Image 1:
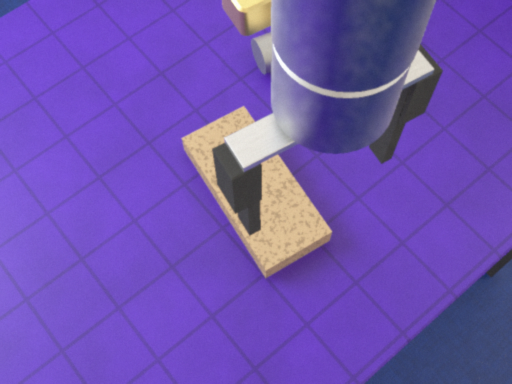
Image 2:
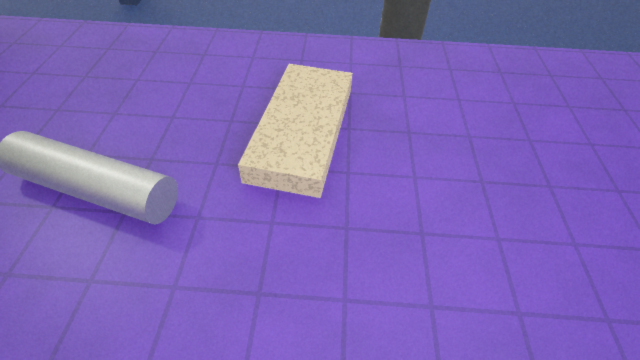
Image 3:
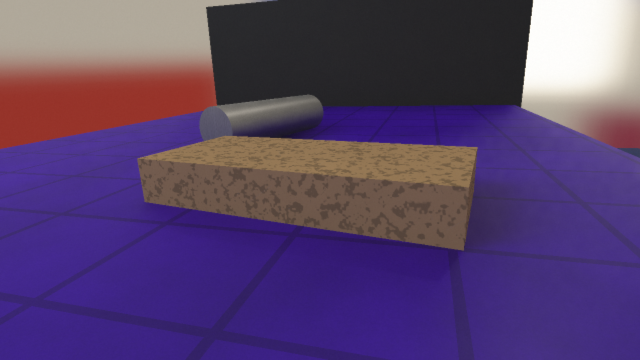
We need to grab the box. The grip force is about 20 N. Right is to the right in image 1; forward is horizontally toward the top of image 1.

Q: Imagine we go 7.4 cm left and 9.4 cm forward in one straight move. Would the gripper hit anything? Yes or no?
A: No
